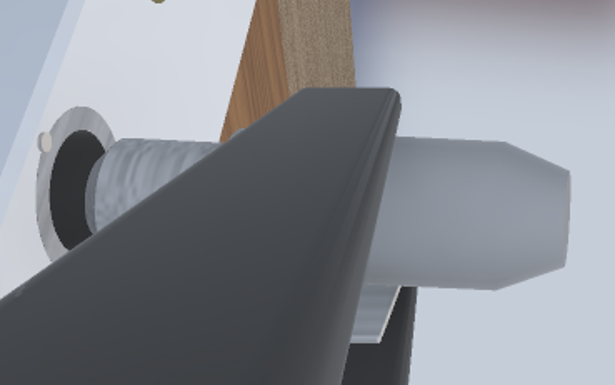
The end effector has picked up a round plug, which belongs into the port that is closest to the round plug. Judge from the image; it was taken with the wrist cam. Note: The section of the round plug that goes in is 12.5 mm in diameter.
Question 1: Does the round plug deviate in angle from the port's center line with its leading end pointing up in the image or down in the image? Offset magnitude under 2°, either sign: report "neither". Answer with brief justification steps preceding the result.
Leading end at (104, 196)
30 mm back along its center line: (391, 210)
If it were straight, that would be at (390, 196)
The difference has a component of 13.9 px down in the image
At about 9.52 px/mm, that's 13.9 / 9.52 = 1.5 mm
Its rear end leans asin(1.5 / 30) = 3° that way, so its leading end points up in the image
Final answer: Up
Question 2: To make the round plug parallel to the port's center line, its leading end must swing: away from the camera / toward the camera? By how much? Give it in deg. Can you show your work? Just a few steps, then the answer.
Leading end at (104, 196)
30 mm back along its center line: (391, 210)
If it were straight, that would be at (390, 196)
The difference has a component of 1.4 px away from the camera
At about 2.22 px/mm, that's 1.4 / 2.22 = 0.6 mm
Its rear end leans asin(0.6 / 30) = 1° that way, so its leading end points toward the camera
Final answer: Away, 1°
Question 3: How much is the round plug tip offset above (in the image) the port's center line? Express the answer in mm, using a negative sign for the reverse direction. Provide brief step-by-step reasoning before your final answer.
Leading end at (104, 196), port at (81, 191)
Gap along the axis ≈ 2.9 mm
Pushed straight in, it lands at (77, 196)
Its miss has a component of 4.7 px down in the image
Scale that way ≈ 9.51 px/mm
Offset = 4.7 / 9.51 = 0.5 mm
Final answer: -0.5
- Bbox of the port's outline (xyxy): [48, 129, 111, 254]
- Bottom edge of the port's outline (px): (80, 254)
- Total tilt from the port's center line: 3°
